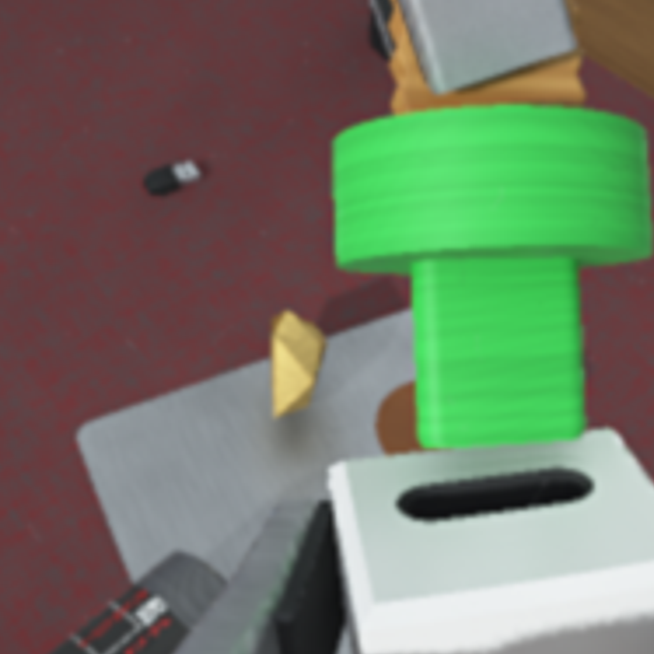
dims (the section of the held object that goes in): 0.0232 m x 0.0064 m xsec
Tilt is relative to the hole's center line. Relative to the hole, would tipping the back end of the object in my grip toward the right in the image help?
Yes
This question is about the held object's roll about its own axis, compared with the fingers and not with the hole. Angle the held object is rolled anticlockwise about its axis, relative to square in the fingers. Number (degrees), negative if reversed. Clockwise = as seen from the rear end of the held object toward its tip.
-1
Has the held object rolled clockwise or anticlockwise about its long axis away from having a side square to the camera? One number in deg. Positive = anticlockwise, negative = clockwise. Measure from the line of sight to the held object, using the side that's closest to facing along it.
13
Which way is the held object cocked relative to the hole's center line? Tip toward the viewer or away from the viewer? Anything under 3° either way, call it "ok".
Toward
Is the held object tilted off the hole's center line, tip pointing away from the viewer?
No
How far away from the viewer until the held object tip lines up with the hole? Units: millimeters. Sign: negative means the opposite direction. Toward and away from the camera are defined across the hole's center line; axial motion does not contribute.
-10.2
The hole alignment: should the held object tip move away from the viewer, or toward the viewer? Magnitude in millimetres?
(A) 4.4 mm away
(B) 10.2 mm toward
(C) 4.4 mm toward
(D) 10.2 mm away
B
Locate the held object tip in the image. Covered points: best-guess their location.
(503, 442)
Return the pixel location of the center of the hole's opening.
(496, 493)
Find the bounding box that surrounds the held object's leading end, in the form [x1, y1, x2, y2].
[423, 436, 581, 448]
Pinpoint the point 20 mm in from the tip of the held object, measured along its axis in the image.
(497, 295)
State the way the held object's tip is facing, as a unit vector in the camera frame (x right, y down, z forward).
[0.04, 1.00, -0.01]
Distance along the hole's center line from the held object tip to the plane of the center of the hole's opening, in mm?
1.9 mm
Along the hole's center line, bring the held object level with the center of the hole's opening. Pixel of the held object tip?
(503, 454)
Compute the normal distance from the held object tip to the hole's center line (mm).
10.3 mm
